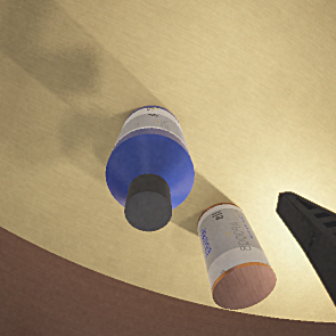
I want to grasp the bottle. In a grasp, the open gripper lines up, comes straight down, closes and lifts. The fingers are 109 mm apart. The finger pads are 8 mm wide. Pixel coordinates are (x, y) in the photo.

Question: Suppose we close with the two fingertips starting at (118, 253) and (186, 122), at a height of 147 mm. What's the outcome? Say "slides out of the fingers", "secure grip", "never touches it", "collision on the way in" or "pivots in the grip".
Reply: secure grip
